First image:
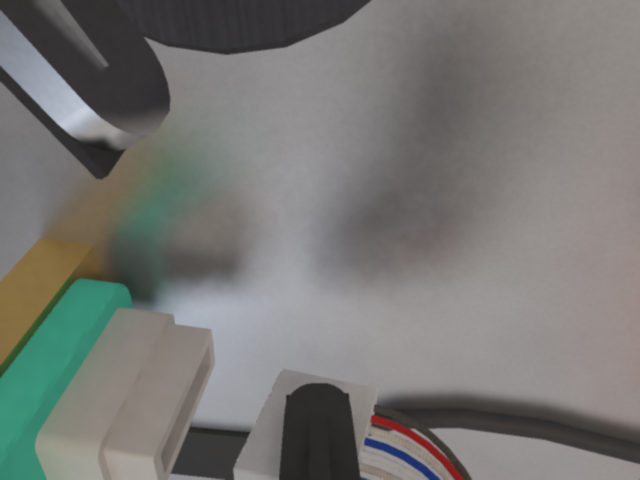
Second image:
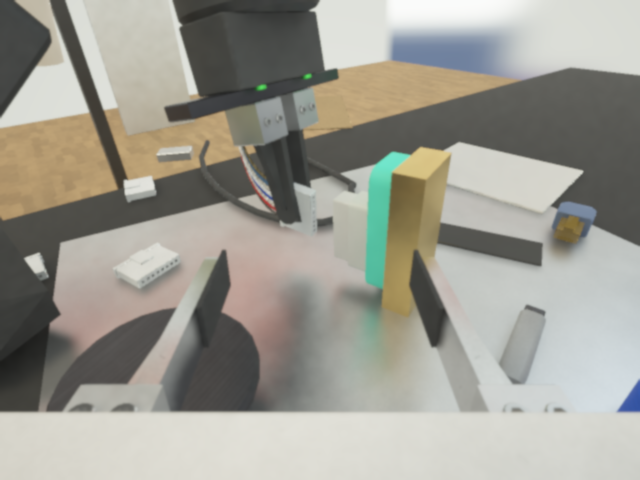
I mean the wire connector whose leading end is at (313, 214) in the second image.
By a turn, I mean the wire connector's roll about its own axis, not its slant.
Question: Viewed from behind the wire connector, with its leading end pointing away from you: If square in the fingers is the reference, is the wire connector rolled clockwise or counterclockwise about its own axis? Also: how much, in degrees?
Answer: Clockwise, 9°
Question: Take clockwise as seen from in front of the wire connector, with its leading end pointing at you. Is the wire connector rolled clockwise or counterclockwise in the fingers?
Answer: Counterclockwise
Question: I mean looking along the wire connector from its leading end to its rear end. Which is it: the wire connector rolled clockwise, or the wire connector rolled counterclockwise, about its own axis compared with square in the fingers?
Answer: Counterclockwise
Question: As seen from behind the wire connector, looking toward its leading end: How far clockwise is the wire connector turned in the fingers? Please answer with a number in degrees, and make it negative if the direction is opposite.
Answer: +9
